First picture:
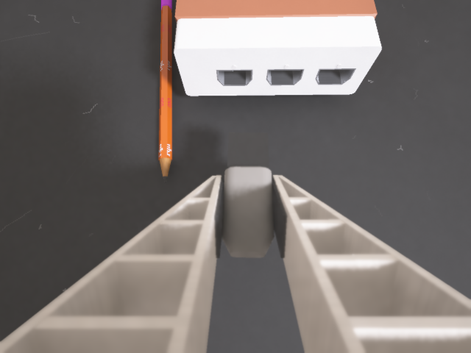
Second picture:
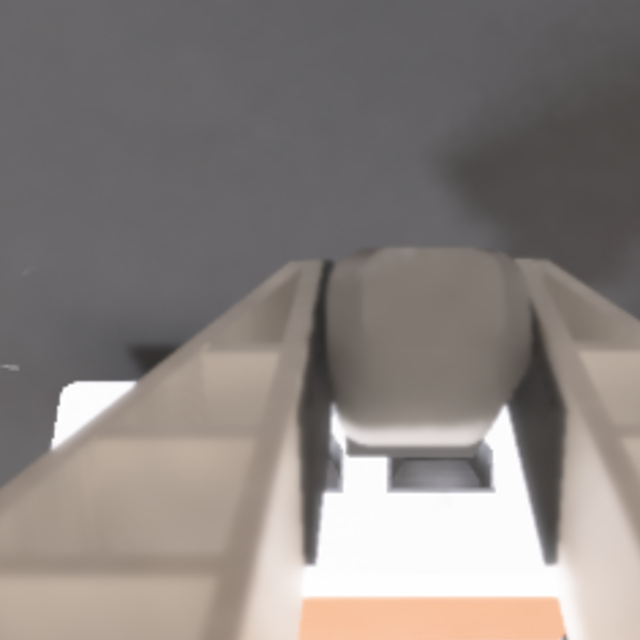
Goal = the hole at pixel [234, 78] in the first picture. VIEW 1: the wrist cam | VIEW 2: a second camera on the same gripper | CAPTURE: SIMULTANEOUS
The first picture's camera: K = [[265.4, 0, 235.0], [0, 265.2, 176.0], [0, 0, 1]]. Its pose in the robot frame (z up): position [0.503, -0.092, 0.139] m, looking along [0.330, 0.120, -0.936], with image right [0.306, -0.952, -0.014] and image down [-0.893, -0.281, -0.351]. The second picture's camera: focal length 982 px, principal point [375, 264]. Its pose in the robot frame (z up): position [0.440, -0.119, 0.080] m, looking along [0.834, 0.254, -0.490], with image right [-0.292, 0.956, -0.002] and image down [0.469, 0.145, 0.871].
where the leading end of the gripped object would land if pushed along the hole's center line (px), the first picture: [246, 66]
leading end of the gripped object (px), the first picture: [247, 139]
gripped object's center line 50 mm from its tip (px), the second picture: [432, 297]
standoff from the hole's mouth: 41.1 mm
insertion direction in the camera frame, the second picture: [0.01, 0.49, 0.87]

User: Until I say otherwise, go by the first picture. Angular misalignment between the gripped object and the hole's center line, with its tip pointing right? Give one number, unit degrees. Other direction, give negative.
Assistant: 1.2

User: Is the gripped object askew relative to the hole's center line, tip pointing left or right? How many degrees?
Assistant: right, 1.2°
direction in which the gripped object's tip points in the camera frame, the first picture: [0.02, -0.88, 0.48]
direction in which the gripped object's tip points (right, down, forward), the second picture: [-0.01, 0.36, 0.93]
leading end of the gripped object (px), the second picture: [409, 419]

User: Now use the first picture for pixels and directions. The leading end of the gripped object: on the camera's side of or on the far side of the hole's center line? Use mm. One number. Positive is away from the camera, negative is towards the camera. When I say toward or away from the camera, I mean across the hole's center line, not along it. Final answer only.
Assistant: -8.1

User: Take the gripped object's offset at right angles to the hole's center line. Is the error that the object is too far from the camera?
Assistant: No
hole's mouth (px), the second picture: [439, 458]
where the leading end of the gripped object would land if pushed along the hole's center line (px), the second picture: [405, 504]
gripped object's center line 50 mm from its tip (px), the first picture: [247, 253]

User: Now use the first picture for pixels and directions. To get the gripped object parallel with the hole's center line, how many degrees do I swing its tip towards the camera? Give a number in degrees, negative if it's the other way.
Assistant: 8.3

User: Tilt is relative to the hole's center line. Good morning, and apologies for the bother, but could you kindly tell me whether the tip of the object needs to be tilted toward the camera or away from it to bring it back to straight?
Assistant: Toward
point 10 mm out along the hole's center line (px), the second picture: [442, 438]

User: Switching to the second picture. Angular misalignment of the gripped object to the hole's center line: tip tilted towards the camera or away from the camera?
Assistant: away

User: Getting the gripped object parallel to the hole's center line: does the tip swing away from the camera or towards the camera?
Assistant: towards

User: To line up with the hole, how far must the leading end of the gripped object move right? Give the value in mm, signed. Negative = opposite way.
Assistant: 5.1

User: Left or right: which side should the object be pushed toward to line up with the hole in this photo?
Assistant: right
